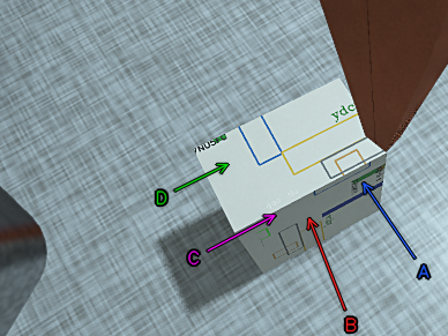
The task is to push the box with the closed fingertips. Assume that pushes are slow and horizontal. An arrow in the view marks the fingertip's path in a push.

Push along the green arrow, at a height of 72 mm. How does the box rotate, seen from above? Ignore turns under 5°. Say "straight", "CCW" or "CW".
CW
